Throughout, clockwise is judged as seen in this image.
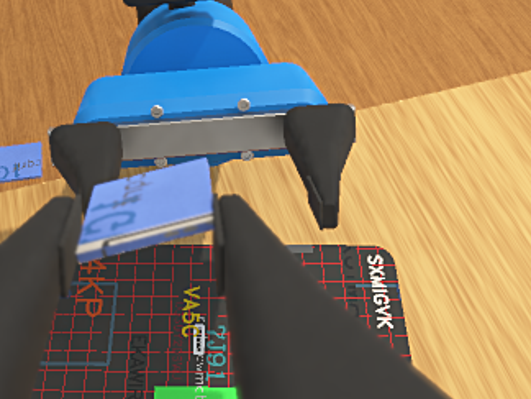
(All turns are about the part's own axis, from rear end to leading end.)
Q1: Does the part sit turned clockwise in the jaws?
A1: no

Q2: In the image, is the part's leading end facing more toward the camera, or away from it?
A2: away
